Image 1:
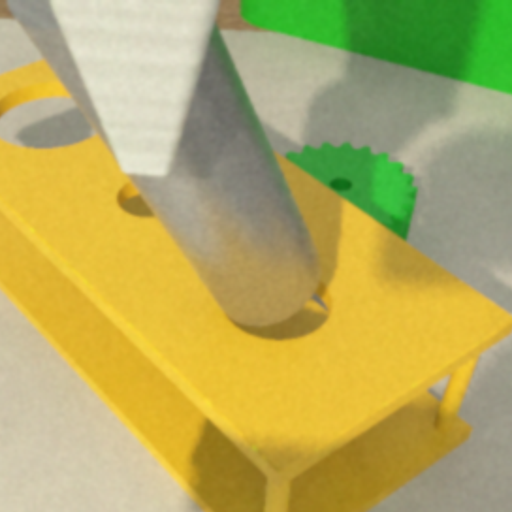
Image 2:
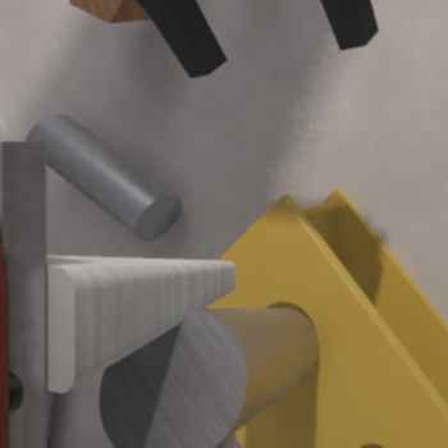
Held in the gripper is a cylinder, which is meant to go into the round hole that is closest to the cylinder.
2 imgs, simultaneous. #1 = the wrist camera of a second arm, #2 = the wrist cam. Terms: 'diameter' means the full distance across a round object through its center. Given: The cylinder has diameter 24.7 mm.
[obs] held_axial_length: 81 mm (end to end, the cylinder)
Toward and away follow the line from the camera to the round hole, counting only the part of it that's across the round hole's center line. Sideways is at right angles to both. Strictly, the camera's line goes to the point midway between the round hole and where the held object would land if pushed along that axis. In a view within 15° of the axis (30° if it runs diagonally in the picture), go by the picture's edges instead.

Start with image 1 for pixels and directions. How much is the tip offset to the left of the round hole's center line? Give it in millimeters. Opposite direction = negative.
2.6

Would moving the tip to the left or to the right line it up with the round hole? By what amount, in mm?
right, 2.6 mm

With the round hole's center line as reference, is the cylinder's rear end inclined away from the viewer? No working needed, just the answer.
no

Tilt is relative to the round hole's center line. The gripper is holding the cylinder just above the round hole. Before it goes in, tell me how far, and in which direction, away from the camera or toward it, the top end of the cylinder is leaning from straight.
18 degrees, toward the camera
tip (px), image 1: (267, 276)
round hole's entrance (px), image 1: (276, 301)
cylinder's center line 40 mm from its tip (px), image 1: (199, 157)
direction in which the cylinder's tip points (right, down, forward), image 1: [0.37, 0.34, 0.87]
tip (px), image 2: (280, 348)
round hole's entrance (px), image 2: (285, 339)
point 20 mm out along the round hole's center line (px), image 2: (247, 361)
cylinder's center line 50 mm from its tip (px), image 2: (231, 365)
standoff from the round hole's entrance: 6.7 mm
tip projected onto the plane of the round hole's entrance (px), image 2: (291, 341)
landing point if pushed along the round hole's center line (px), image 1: (265, 299)
